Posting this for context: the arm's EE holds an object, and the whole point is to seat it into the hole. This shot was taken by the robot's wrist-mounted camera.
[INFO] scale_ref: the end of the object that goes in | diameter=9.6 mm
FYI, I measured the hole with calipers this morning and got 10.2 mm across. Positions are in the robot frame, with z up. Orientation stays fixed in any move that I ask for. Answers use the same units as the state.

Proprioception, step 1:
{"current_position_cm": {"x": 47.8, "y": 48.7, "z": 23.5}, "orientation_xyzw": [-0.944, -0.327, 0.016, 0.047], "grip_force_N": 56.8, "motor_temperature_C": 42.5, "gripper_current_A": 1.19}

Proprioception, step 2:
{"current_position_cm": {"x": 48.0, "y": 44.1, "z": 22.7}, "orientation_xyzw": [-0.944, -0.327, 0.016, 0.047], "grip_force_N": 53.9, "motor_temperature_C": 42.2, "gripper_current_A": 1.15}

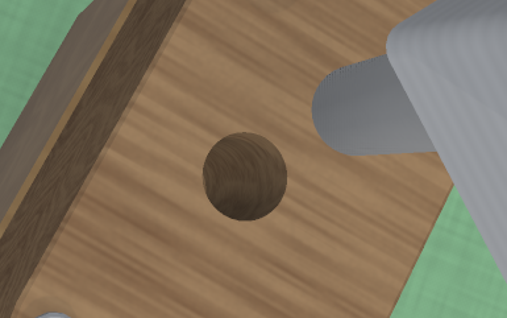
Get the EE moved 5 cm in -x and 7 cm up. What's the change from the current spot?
{"x": -5.0, "y": 0.0, "z": 7.0}

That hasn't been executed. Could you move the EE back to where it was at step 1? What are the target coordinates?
{"x": 47.8, "y": 48.7, "z": 23.5}
